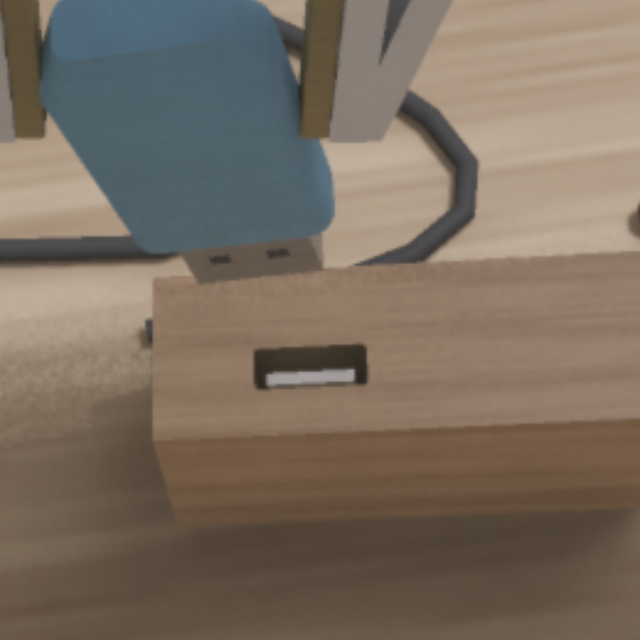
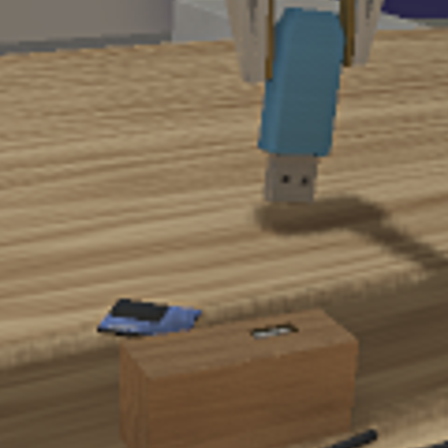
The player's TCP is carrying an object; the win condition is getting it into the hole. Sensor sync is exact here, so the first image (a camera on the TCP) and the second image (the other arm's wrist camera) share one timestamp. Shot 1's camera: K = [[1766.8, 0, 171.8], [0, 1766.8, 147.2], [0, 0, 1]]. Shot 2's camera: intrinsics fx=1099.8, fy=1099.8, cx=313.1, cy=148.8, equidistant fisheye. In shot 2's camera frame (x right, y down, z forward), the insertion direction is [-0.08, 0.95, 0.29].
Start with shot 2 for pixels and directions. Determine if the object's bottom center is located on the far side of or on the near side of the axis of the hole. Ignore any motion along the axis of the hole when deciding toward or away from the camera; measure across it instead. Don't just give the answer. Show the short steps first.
Shot 2: bottom at (287, 201), hole at (273, 331)
Shot 1: bottom at (259, 256), hole at (310, 366)
Let g be the gap along the axis, d the offset away from shot 2's camera, and s the offset to the right in shot 2
s ≈ 1.2 mm
In shot 2 it looks 31.5 mm out along the axis: 0.9 g + 0.44 d = 31.5
In shot 1 it looks 10.6 mm out along the axis: 0.42 g - 0.76 d + 0.49 s = 10.6
Solving: g = 32.6 mm, d = 4.9 mm
Final answer: far side
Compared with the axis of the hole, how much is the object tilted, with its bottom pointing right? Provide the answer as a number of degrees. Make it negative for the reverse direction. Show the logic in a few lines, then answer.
Bottom at (287, 201)
30 mm back along its center line: (303, 78)
If it were straight, that would be at (296, 80)
The difference has a component of 6.4 px right
At about 4.23 px/mm, that's 6.4 / 4.23 = 1.5 mm
Its top leans asin(1.5 / 30) = 3° that way, so its bottom points left
Final answer: -3
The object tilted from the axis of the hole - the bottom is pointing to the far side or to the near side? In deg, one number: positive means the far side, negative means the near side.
-10
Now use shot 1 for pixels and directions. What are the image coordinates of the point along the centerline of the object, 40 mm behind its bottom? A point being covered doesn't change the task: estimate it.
(157, 60)
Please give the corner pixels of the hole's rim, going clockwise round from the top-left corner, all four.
(253, 349), (365, 343), (368, 384), (254, 390)
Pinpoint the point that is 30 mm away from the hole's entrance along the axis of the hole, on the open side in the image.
(297, 233)
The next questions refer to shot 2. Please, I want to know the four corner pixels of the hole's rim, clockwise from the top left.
(246, 330), (290, 323), (300, 331), (255, 339)
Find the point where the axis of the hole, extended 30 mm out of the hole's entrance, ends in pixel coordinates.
(281, 218)
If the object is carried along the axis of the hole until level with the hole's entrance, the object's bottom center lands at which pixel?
(279, 322)
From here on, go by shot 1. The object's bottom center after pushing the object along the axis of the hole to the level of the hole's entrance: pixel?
(279, 399)
